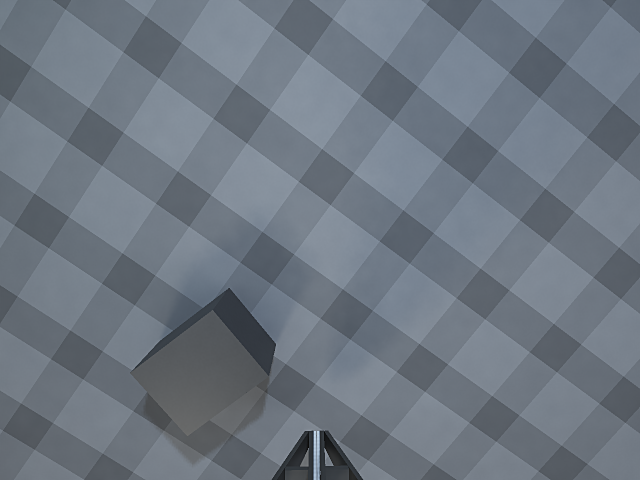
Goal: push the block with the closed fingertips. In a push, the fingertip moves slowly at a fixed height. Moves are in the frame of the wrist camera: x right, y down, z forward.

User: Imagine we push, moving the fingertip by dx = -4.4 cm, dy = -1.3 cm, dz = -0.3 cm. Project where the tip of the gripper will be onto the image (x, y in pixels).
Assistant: (183, 403)

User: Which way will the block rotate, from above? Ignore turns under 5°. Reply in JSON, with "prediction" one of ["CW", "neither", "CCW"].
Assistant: {"prediction": "CW"}
